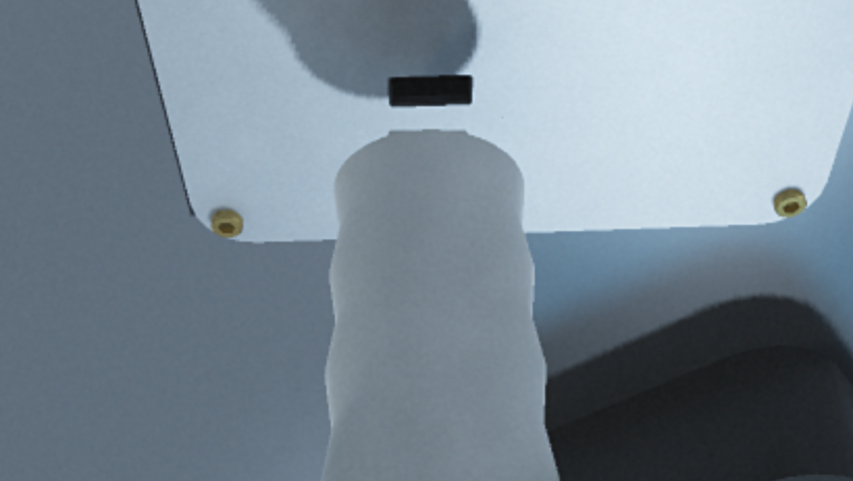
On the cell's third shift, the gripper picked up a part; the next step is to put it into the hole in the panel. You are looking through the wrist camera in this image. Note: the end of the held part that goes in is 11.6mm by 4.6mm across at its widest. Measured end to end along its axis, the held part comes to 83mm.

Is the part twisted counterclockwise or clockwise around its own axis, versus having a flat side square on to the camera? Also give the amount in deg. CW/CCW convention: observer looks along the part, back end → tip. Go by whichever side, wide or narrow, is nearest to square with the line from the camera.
clockwise, 3°
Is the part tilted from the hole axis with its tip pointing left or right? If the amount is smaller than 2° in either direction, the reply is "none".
none
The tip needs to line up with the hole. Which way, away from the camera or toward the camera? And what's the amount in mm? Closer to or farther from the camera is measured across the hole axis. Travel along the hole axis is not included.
toward, 2 mm
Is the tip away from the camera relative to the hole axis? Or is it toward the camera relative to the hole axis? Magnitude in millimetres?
away, 2 mm
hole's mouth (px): (430, 91)
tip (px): (427, 141)
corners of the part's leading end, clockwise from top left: (390, 130), (465, 130), (464, 152), (390, 152)
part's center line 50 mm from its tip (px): (437, 424)
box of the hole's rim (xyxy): [390, 77, 469, 104]
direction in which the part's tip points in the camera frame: [-0.03, -0.75, 0.67]
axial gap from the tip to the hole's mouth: 9 mm
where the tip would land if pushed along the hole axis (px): (426, 100)
